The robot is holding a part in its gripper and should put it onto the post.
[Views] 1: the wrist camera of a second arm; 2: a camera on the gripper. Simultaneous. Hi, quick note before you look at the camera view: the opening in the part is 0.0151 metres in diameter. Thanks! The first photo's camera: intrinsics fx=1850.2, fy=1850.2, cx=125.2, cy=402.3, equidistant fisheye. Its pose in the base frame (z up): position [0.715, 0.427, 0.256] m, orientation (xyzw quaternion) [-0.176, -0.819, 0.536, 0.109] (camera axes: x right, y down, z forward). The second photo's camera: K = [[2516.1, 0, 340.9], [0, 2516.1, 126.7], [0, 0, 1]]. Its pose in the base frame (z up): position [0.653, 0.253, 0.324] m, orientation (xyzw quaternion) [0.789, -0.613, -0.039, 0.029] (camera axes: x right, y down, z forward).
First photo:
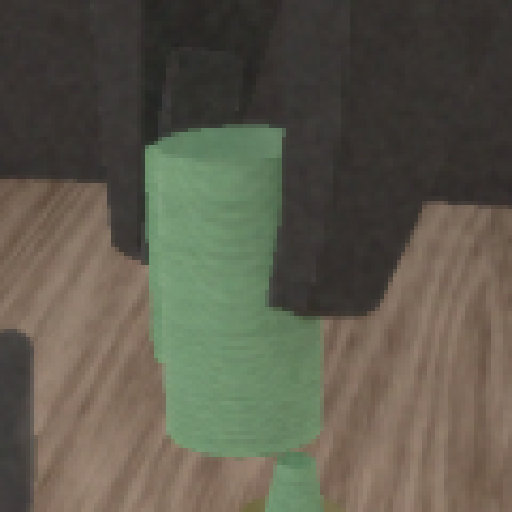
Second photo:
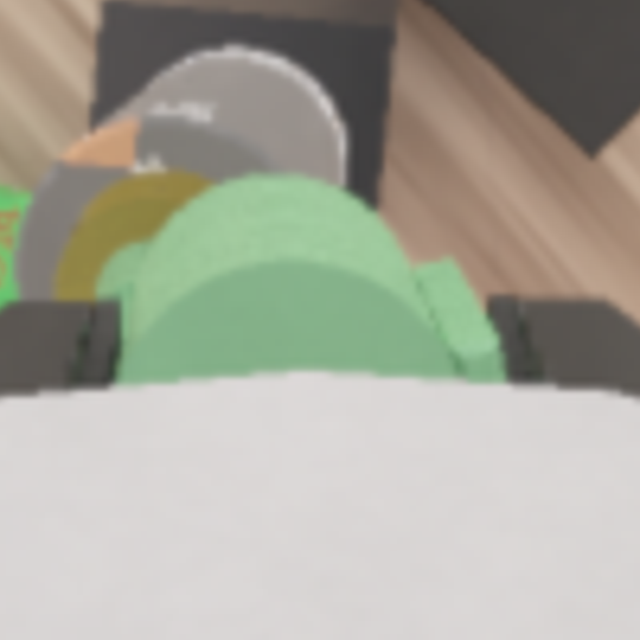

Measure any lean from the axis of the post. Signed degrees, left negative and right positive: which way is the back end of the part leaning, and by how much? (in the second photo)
+4.2°

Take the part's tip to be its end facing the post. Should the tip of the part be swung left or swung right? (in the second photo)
It should be swung right.

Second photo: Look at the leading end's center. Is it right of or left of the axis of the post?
Right

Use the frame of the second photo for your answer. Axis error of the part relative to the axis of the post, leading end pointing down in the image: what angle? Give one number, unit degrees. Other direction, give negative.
-0.8

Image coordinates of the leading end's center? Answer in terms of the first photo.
[244, 429]

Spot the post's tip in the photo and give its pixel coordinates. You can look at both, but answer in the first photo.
[295, 460]

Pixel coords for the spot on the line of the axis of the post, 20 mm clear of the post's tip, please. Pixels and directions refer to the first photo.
[300, 293]

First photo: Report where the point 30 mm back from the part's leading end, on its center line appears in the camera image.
[237, 176]

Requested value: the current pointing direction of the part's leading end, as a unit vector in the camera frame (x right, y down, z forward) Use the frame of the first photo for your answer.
[0.05, 0.94, 0.34]

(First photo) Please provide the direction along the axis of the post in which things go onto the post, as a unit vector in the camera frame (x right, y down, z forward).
[0.01, 0.92, 0.40]

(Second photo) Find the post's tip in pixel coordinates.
[138, 313]

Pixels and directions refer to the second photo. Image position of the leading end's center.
[274, 315]

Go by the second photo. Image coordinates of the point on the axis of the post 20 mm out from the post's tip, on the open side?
[100, 374]

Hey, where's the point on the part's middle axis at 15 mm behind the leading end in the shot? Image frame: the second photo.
[280, 362]

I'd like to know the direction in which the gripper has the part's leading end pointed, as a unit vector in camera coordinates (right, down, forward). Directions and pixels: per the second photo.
[-0.05, -0.11, 0.99]

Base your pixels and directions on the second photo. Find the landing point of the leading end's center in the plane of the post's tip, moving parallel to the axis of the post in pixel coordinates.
[275, 313]

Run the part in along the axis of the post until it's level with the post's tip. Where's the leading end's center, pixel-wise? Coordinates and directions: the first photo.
[244, 435]
